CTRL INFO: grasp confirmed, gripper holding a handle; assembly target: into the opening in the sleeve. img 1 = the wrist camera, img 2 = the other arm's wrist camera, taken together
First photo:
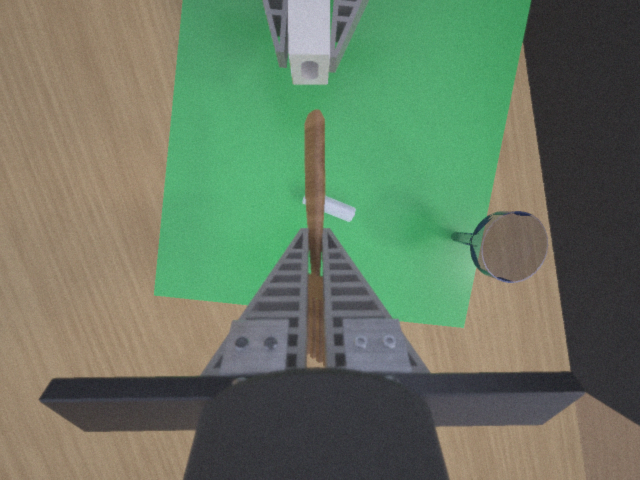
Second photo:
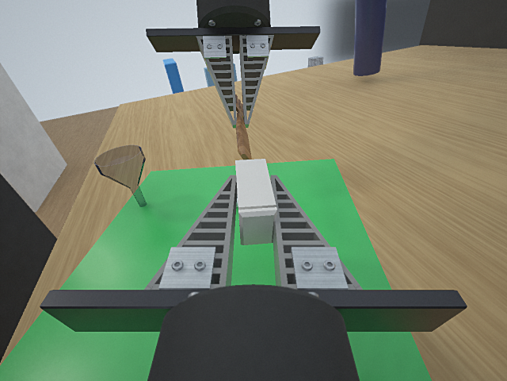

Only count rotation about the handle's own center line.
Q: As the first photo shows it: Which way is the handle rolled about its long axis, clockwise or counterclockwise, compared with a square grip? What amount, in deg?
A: Clockwise, 31.7°
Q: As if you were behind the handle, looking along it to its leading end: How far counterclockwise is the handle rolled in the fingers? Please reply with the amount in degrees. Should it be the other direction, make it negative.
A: -31.7
